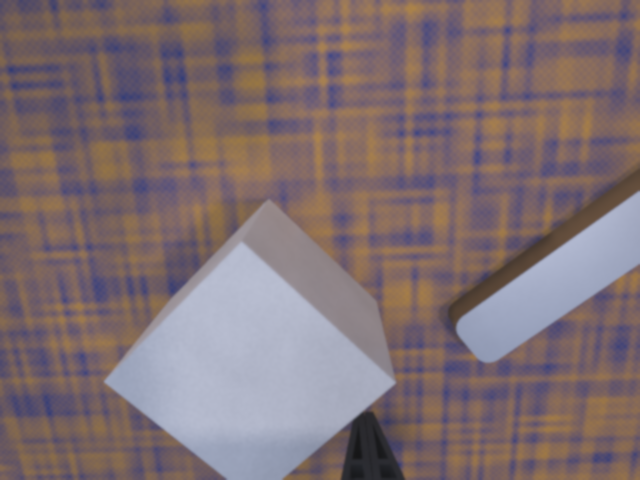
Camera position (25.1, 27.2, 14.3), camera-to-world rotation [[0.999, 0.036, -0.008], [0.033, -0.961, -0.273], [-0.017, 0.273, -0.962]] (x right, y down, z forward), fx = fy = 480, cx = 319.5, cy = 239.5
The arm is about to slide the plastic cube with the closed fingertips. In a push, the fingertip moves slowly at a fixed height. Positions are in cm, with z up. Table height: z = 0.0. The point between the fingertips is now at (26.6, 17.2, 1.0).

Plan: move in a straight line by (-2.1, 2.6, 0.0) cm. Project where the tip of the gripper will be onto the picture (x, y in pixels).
(301, 352)

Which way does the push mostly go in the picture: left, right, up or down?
up

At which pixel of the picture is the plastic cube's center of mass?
(262, 334)

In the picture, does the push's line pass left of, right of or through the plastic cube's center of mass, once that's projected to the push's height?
Through it

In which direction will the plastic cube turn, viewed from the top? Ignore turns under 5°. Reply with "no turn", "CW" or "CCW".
no turn
